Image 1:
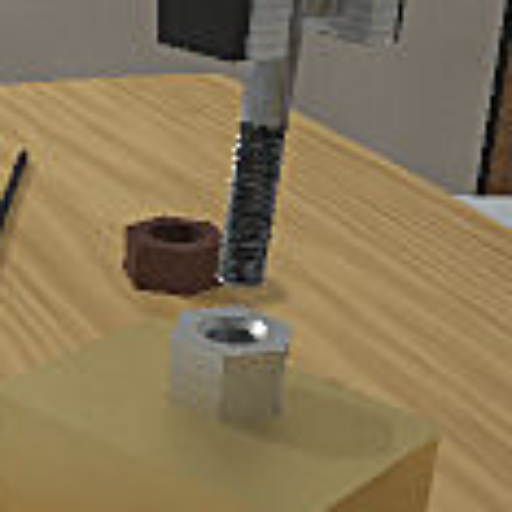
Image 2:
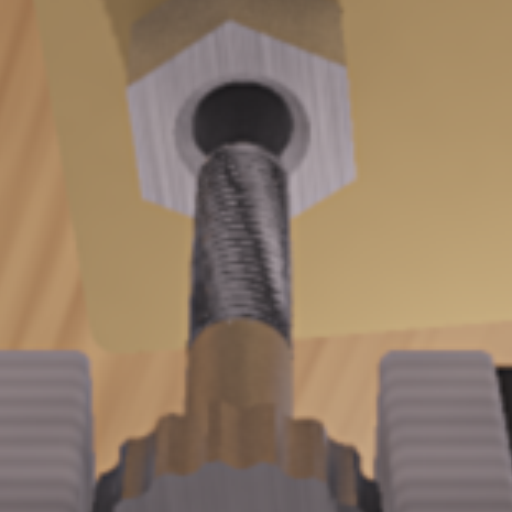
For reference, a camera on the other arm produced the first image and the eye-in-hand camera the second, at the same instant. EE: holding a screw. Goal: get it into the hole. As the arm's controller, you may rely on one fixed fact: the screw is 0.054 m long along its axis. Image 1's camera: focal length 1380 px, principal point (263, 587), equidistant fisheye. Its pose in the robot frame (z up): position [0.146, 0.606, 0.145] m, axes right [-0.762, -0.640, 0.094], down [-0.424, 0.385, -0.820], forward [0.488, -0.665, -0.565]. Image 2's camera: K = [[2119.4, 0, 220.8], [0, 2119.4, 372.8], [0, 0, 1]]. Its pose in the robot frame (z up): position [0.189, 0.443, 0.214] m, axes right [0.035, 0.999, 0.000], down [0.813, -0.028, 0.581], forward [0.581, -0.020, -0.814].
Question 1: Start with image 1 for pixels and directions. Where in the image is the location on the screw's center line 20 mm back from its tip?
(256, 166)

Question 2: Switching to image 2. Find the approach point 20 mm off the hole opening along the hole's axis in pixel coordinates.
(244, 257)

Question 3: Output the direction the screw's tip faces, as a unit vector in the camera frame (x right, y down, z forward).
[0.02, -0.54, 0.84]

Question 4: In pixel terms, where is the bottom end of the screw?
(242, 184)

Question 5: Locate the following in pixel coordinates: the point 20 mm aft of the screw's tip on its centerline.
(240, 307)

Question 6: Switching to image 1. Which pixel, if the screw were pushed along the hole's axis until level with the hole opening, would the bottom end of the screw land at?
(234, 330)

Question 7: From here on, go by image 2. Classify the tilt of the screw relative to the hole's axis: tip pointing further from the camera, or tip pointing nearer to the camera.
further

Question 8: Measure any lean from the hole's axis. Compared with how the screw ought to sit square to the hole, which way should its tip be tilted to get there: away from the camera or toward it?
Toward it

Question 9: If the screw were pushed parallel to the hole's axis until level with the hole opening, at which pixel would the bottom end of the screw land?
(241, 129)

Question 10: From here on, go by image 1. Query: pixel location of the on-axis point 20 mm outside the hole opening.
(243, 218)

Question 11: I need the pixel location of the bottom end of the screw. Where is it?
(239, 279)

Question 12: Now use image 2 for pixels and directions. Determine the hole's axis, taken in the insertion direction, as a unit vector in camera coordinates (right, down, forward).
[0.00, -0.58, 0.81]

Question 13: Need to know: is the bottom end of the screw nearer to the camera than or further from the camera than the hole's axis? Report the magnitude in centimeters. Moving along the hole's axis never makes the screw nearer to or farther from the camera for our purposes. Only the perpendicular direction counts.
0.0 cm

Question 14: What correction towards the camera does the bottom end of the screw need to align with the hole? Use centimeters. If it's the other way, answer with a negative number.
0.0

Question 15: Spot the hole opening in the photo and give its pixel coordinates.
(242, 134)

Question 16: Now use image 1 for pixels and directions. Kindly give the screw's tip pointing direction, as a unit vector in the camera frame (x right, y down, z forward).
[-0.14, 0.80, 0.58]

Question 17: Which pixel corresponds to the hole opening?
(232, 329)
